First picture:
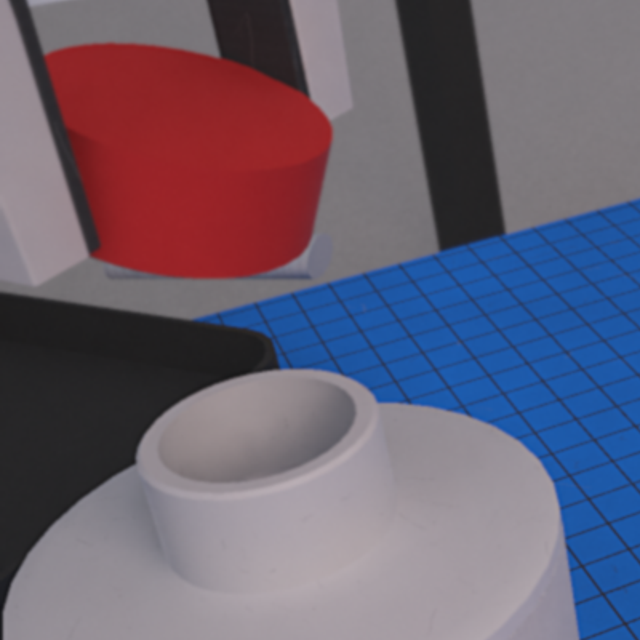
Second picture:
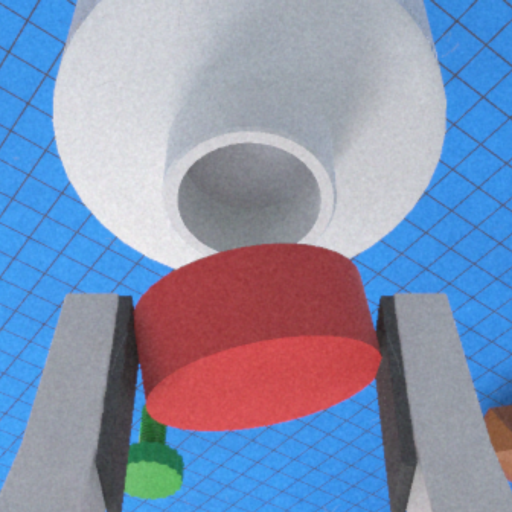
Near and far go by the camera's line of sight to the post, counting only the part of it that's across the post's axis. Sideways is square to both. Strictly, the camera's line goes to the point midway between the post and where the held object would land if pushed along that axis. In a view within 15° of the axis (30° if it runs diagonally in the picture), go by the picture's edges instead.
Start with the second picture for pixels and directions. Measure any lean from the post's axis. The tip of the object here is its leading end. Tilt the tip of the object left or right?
Right

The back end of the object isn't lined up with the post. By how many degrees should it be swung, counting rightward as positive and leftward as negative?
-11°

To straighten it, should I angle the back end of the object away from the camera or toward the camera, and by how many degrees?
Toward the camera, 19 degrees

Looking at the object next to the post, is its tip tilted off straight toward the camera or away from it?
Its tip is tilted off toward the camera.

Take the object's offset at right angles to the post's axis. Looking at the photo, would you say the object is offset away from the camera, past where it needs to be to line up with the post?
No

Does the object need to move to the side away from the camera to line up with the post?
Yes

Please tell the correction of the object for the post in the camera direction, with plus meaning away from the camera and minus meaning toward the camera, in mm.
+6.0 mm
